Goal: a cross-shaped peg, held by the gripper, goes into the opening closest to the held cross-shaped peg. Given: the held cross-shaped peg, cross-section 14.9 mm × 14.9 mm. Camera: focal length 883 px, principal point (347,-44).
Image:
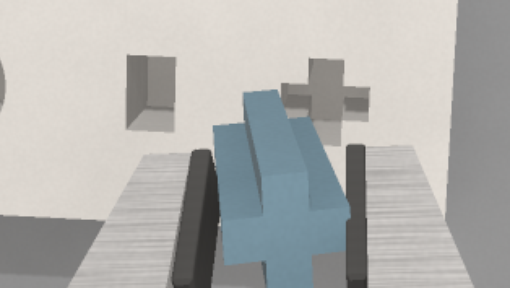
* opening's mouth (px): (324,102)
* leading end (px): (262,137)
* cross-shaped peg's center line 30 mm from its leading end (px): (283,218)
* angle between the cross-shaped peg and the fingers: 34 degrees
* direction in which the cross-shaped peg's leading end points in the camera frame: [-0.18, -0.12, 0.98]
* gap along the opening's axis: 22.3 mm
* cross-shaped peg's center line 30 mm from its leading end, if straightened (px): (233,215)
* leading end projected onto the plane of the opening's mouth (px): (277,98)
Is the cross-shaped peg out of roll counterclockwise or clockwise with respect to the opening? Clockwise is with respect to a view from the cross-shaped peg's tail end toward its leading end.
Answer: counterclockwise
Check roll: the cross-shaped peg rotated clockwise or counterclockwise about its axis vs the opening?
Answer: counterclockwise
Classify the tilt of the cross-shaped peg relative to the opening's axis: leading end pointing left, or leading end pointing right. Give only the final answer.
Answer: left
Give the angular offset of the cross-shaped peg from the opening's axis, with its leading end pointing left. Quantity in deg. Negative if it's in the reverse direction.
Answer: +11
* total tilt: 12 degrees
